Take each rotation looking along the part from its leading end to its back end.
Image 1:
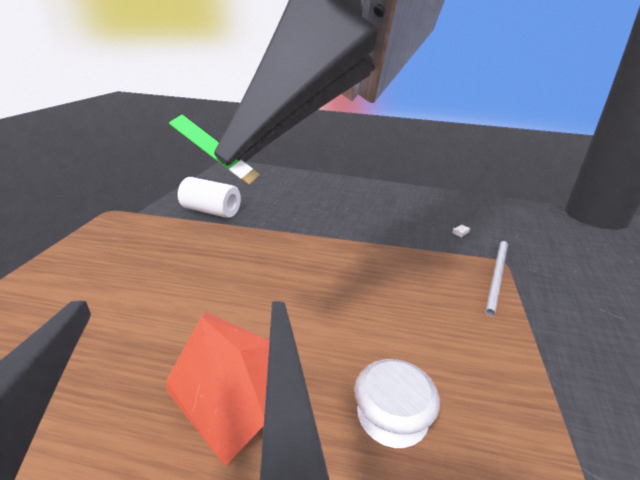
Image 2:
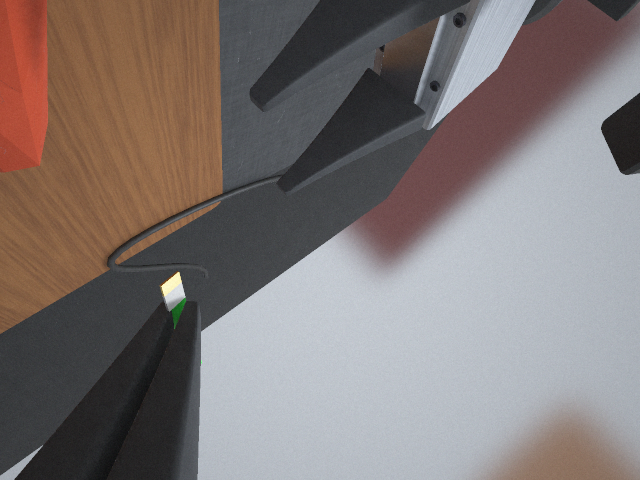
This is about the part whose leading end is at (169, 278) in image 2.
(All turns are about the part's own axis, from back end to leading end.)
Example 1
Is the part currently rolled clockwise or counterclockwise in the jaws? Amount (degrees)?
clockwise, 28°
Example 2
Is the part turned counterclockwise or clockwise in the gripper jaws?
clockwise
